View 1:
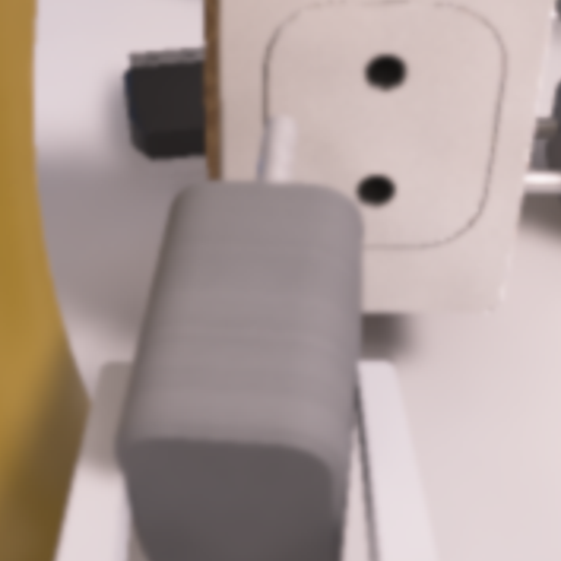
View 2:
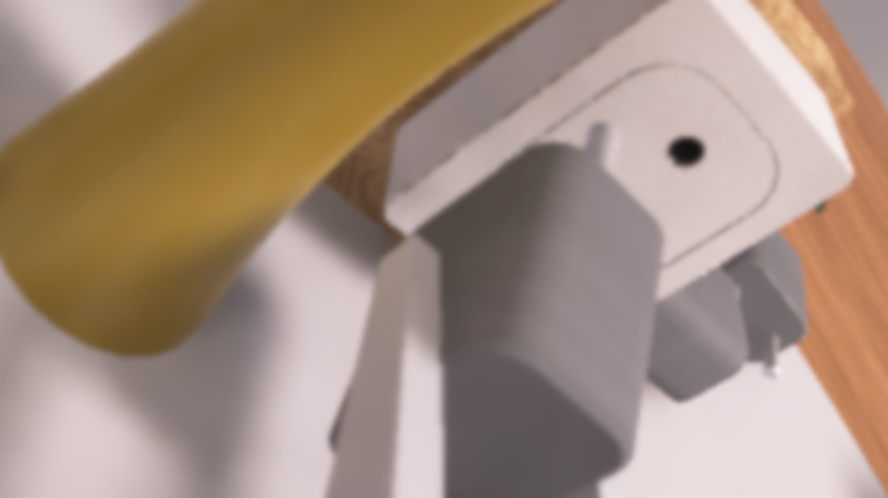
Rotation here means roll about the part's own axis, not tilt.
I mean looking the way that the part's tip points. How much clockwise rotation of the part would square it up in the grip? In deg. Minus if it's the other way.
+4
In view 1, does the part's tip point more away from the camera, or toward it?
Away
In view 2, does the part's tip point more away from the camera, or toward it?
Away
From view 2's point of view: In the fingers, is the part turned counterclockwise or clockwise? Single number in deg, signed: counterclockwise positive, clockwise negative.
+4
